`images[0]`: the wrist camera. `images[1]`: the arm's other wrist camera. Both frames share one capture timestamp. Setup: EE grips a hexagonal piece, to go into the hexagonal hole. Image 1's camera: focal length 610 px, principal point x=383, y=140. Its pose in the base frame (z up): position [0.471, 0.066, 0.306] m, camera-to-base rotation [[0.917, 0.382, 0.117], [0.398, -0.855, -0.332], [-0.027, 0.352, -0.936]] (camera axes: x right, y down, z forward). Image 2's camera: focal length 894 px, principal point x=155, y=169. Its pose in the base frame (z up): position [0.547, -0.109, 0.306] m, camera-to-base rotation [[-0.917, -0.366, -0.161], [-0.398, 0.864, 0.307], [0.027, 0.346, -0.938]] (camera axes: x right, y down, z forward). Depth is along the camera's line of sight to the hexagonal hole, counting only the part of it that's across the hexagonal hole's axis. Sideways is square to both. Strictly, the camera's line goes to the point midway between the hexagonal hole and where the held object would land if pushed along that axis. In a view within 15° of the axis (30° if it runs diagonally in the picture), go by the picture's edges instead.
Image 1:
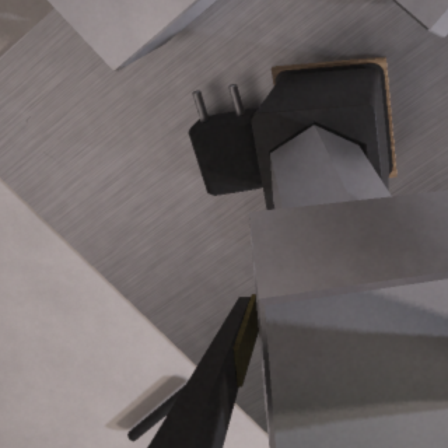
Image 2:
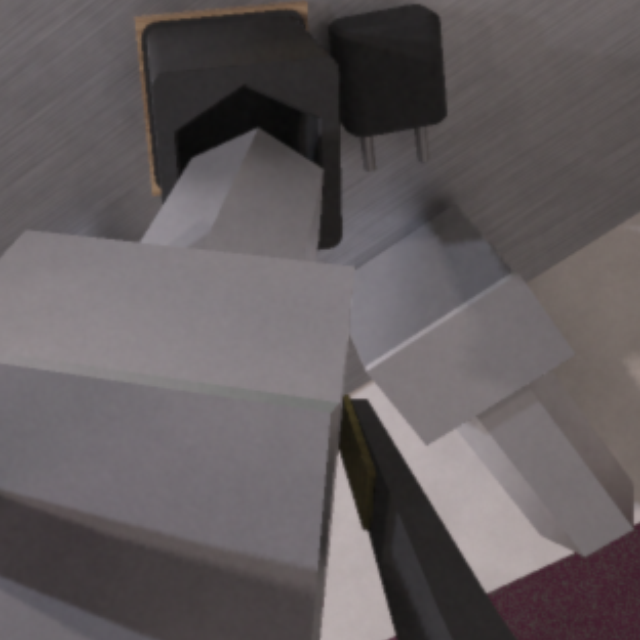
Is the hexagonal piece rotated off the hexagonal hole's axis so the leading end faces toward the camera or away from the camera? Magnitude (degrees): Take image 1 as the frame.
Away, 6.4°

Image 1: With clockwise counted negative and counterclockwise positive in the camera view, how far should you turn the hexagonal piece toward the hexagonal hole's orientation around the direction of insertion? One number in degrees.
+5.3°

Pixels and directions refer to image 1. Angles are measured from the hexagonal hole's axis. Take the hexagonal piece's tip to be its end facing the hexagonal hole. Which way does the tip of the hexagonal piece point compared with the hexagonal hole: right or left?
Left

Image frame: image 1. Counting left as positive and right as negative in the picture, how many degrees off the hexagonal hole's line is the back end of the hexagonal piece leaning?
-14.7°

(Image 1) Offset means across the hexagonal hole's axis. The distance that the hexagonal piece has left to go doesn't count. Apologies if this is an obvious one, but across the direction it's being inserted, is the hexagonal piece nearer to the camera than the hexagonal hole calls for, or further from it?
nearer

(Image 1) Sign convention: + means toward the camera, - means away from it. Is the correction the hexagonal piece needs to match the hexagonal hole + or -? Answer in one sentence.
The correction is -.
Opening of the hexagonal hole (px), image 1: x=320, y=173
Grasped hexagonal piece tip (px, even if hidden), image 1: x=315, y=172
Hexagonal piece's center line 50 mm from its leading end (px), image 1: x=338, y=227
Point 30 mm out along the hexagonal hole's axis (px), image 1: x=311, y=205
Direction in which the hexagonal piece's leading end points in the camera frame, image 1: [-0.25, -0.32, 0.91]
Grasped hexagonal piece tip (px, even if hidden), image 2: x=256, y=197
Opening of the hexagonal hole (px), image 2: x=250, y=164
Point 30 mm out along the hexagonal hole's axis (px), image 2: x=264, y=204
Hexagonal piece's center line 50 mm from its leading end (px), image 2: x=222, y=282
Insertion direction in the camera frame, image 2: [-0.03, -0.35, 0.94]
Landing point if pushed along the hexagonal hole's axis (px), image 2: x=250, y=182
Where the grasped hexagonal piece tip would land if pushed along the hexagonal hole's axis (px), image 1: x=319, y=161

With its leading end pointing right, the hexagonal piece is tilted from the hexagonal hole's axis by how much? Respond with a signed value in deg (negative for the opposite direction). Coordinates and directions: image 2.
15.4

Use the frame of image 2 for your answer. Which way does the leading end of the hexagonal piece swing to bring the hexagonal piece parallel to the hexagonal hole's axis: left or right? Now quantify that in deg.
Left, 15.4°
